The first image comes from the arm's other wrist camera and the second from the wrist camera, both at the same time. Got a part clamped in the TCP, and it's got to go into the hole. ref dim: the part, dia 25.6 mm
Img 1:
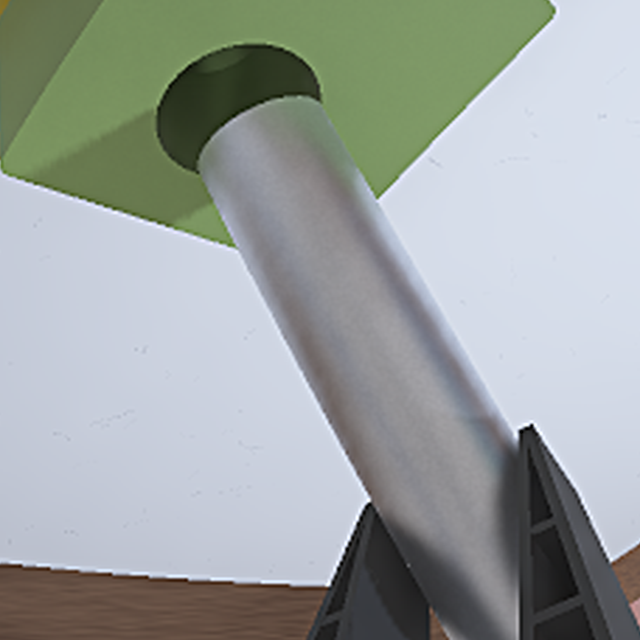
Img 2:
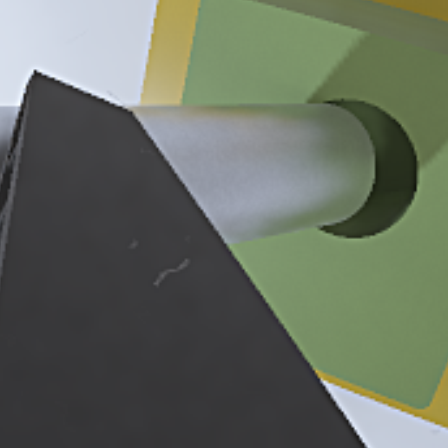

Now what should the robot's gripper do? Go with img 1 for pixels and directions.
Swing the part's rear end 7° left and 19° to the near side, pivoting on its tip. Shift the part 2.1 mm left and 4.4 mm to the near side. Then push it straight in.
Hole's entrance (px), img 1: (239, 113)
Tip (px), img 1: (261, 142)
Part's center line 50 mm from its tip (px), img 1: (392, 378)
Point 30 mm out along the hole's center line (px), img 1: (280, 229)
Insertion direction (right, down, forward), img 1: [-0.36, -0.74, 0.57]
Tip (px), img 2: (323, 164)
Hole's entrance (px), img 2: (348, 170)
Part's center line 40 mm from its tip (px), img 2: (200, 176)
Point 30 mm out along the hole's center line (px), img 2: (307, 214)
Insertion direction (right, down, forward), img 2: [0.54, -0.21, 0.81]
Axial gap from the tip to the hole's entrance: 4.5 mm
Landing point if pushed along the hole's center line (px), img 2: (328, 158)
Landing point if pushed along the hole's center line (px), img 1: (256, 126)
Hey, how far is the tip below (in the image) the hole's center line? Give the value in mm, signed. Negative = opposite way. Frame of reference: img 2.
-1.9
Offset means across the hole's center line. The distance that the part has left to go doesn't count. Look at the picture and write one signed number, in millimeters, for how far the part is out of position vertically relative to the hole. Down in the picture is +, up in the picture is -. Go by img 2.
-1.9 mm
